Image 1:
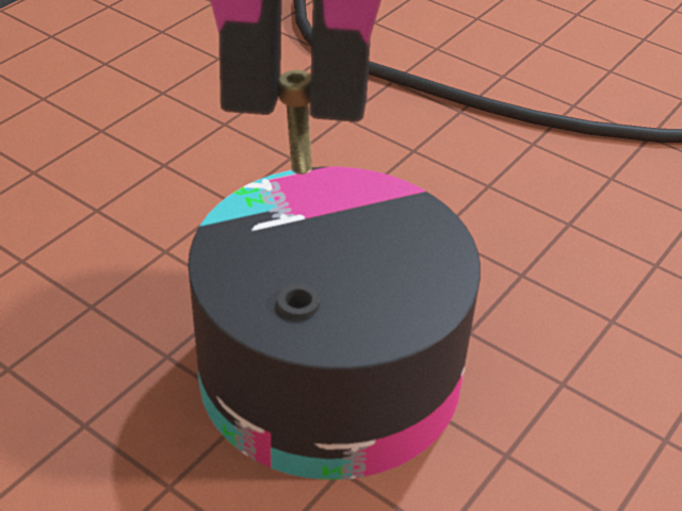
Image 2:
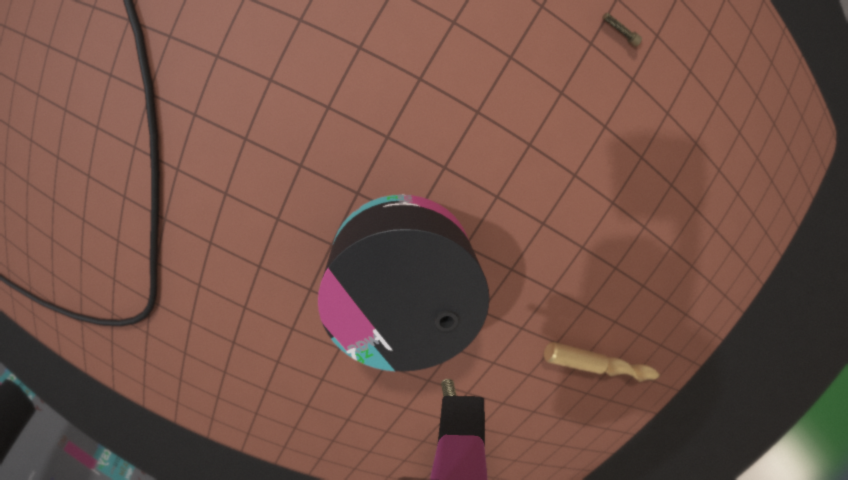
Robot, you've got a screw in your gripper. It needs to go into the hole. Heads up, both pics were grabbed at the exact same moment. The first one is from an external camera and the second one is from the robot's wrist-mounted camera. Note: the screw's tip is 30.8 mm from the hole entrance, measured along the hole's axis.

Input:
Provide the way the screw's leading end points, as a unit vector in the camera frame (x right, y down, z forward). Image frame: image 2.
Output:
[-0.09, -0.46, 0.88]
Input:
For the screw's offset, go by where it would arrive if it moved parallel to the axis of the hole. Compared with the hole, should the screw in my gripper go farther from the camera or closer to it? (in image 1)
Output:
It should go closer to the camera.
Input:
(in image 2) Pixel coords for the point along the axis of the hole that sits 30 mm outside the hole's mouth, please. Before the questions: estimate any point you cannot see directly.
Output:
(459, 379)
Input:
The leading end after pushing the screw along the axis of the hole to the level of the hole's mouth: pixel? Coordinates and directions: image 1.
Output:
(300, 285)
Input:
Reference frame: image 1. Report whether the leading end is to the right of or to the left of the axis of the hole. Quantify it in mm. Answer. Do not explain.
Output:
0 mm
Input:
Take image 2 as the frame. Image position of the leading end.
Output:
(447, 382)
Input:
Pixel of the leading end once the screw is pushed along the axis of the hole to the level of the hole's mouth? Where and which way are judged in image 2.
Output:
(436, 323)
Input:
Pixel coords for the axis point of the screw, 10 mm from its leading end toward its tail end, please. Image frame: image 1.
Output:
(298, 124)
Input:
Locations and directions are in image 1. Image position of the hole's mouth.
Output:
(298, 298)
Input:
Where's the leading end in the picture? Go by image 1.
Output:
(301, 168)
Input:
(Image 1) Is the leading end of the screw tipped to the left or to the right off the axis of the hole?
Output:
right
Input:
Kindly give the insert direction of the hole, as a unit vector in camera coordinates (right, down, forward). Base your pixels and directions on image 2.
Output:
[-0.08, -0.41, 0.91]
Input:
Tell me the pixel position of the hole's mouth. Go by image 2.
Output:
(446, 322)
